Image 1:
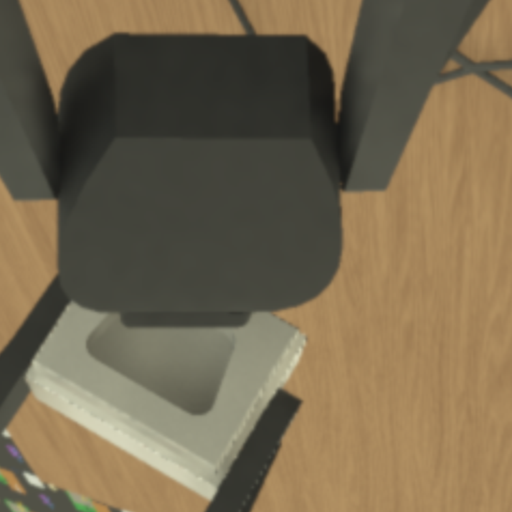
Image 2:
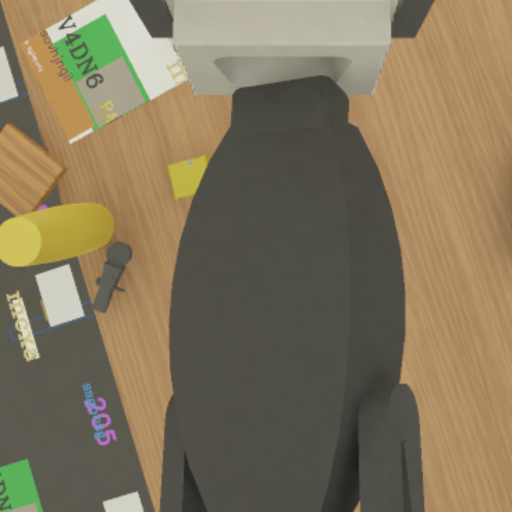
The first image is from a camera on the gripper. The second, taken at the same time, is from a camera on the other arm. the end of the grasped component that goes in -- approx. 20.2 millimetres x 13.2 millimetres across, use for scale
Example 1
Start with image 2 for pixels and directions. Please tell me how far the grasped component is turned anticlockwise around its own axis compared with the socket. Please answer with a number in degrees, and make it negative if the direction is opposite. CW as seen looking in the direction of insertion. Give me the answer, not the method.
32
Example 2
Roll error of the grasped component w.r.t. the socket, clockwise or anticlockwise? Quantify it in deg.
anticlockwise, 32°
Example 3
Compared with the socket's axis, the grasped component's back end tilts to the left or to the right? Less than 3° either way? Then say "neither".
neither
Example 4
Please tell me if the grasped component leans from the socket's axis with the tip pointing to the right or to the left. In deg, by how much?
right, 2°
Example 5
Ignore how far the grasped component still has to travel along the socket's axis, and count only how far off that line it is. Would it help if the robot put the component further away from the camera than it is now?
No
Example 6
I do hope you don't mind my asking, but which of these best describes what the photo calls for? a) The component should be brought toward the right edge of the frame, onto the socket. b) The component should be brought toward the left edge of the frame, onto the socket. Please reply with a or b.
b
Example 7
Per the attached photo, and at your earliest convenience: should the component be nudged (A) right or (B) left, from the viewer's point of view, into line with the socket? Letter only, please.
B
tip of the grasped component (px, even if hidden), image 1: (184, 288)
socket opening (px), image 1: (166, 344)
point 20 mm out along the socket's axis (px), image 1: (165, 307)
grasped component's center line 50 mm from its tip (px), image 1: (201, 164)
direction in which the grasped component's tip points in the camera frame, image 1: [-0.08, 0.20, 0.98]
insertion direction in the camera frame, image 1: [-0.04, 0.22, 0.97]
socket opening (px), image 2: (283, 72)
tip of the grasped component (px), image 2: (295, 92)
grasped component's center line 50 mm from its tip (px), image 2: (284, 383)
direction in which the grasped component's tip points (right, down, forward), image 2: [0.04, -0.97, 0.24]
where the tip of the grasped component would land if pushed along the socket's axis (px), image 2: (295, 89)
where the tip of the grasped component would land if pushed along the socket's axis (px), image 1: (184, 290)
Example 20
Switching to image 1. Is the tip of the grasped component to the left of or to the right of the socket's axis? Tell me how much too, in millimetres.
right, 2.8 mm
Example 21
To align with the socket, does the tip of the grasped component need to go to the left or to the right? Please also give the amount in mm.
left, 2.8 mm
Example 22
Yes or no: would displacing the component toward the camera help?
Yes
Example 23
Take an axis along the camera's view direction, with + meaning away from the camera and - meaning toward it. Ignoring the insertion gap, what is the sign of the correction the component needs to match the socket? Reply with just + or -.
-
